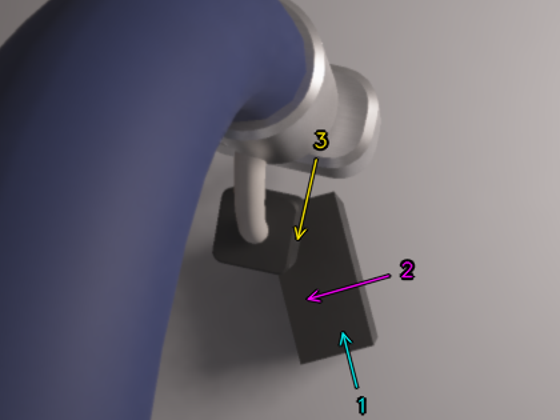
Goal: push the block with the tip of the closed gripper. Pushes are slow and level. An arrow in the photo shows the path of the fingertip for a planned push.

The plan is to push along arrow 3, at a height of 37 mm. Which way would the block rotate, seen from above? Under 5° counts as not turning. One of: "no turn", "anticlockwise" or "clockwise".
anticlockwise
